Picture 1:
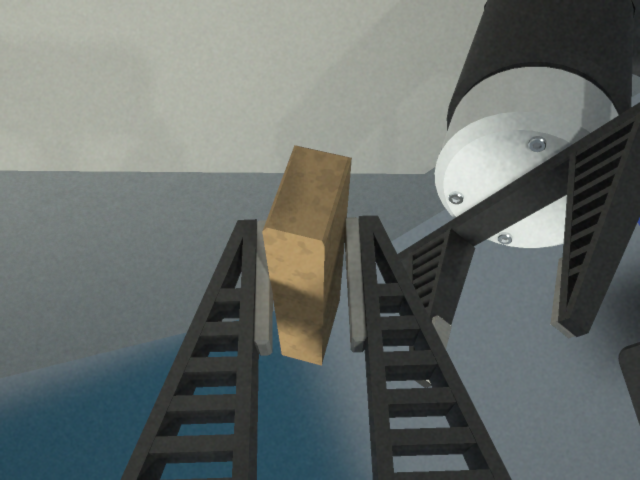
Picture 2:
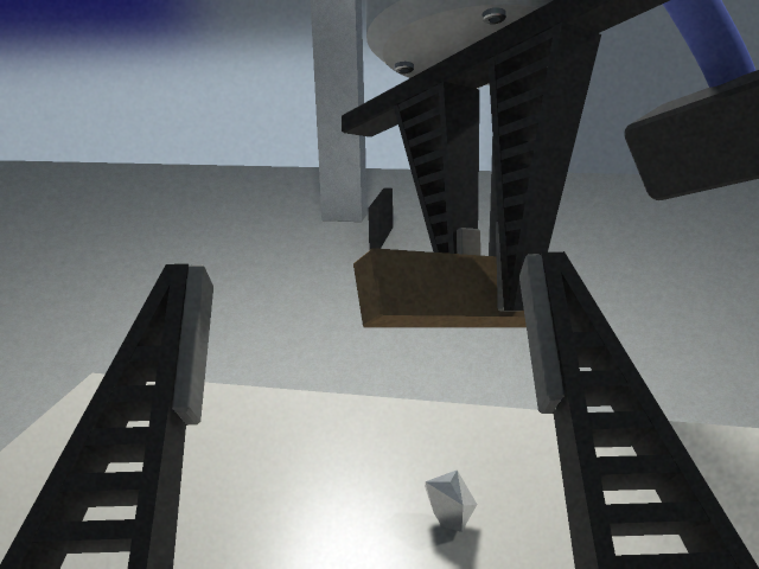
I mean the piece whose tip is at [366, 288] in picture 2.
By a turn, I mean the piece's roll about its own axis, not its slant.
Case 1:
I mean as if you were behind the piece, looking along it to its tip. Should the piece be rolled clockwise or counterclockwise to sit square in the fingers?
Counterclockwise
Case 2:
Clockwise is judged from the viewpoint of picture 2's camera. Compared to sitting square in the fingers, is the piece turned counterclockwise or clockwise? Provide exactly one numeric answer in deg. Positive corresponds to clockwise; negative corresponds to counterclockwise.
-17
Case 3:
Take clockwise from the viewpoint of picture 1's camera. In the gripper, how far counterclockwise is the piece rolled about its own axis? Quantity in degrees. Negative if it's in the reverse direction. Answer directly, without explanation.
-17
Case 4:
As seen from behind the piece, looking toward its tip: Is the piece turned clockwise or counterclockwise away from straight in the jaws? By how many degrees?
Clockwise, 17°
